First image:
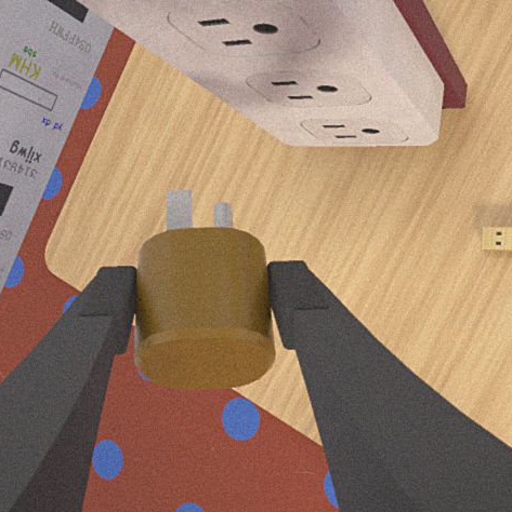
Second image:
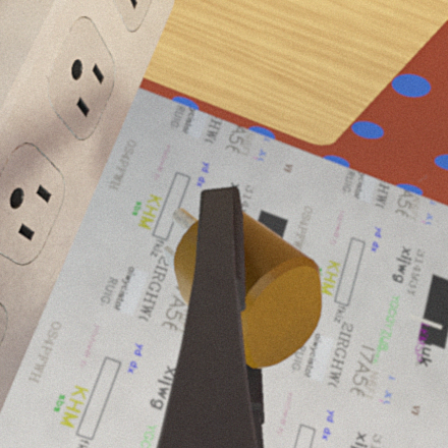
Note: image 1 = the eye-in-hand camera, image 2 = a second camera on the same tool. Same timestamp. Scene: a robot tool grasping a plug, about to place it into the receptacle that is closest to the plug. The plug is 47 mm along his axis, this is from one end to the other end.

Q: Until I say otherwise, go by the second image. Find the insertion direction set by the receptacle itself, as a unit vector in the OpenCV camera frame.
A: [-0.94, -0.24, 0.25]
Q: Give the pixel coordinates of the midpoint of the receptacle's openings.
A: [27, 206]
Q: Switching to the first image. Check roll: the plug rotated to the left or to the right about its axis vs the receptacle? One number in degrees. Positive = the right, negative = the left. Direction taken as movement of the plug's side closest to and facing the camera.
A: +27
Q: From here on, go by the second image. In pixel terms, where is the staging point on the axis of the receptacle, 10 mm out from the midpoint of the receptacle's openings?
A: [56, 214]
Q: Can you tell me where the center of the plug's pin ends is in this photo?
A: [181, 230]
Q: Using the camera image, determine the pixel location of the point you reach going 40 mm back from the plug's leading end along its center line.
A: [268, 303]
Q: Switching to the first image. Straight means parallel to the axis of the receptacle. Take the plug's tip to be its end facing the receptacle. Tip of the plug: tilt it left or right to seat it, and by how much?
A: Right by 8°
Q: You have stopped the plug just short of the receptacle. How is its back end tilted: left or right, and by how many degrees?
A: Right, 8°
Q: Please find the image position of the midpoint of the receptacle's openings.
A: [243, 31]
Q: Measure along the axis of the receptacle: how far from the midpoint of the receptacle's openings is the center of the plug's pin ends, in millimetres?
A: 43.4 mm
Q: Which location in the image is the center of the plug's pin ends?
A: [200, 207]
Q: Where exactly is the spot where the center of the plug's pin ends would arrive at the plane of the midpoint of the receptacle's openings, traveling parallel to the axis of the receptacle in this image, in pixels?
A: [221, 46]
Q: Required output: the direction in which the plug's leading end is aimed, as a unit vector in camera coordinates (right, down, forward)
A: [-0.01, -0.79, 0.62]
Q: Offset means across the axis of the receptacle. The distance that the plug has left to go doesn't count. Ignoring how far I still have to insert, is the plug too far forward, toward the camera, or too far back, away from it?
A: It's too far back.
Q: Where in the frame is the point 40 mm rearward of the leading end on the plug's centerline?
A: [204, 339]
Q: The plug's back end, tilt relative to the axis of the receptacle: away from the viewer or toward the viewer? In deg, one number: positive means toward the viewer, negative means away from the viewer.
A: +34
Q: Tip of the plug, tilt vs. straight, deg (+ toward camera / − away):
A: -34°
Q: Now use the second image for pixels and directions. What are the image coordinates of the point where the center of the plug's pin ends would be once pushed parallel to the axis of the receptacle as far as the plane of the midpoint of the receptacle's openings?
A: [53, 196]
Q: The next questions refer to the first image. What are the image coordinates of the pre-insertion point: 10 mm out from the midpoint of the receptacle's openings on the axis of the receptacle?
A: [238, 70]
